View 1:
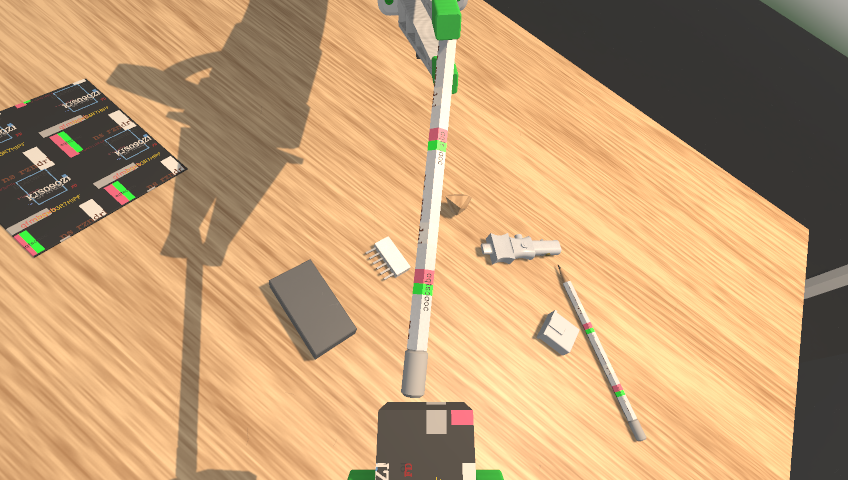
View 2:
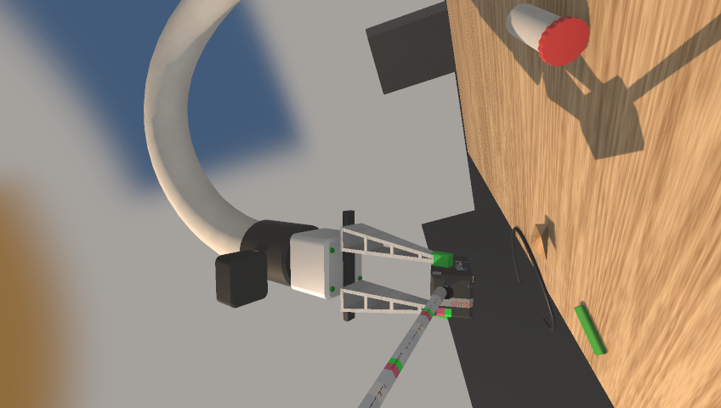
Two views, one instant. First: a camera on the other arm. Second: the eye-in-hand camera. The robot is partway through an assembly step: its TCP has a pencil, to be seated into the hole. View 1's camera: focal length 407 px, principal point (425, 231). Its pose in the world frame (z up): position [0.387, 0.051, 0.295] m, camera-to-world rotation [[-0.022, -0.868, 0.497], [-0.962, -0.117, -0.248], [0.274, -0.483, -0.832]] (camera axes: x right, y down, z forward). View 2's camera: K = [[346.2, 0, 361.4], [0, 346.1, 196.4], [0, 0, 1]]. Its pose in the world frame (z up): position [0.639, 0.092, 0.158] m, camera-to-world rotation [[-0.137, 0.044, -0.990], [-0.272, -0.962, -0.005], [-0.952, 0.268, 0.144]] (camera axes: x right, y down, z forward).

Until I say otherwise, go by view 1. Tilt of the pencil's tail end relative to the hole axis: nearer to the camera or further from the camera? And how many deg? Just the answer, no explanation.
15° nearer
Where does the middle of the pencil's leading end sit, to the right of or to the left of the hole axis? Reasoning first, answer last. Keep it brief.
Leading end at (412, 396), hole at (416, 403)
Gap along the axis ≈ 1.9 mm
Pushed straight in, it lands at (412, 402)
Its miss has a component of 3.9 px to the left
Scale that way ≈ 3.06 px/mm
Offset = 3.9 / 3.06 = 1.3 mm
Answer: left
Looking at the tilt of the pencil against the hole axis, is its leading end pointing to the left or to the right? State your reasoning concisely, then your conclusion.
Leading end at (412, 396)
50 mm back along its center line: (427, 244)
If it were straight, that would be at (414, 253)
The difference has a component of 12.7 px to the right
At about 2.76 px/mm, that's 12.7 / 2.76 = 4.6 mm
Its tail end leans asin(4.6 / 50) = 5° that way, so its leading end points to the left
Answer: left
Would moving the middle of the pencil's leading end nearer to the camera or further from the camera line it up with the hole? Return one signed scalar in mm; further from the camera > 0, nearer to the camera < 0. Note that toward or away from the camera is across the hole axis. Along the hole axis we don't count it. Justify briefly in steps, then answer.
View 1: leading end at (412, 396), hole at (416, 403)
View 2: leading end at (441, 291), hole at (446, 292)
Let g be the gap along the axis, d the offset away from view 1's camera, and s the offset to the right in view 1
s ≈ -1.3 mm
In view 1 it looks 2.1 mm out along the axis: 1.0 g - 0.04 d = 2.1
In view 2 it looks -3.4 mm across the axis (right is positive): 1.0 d - 0.05 s = -3.4
Solving: g = 2.0 mm, d = -3.5 mm
Answer: 3.5
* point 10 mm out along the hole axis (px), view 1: (416, 371)
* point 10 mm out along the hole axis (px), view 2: (446, 297)
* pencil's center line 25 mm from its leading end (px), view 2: (430, 307)
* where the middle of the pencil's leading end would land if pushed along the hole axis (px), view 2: (441, 290)
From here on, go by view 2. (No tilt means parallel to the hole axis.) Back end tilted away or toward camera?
away
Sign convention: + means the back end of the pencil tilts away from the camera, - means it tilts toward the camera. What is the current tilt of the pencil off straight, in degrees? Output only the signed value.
+5
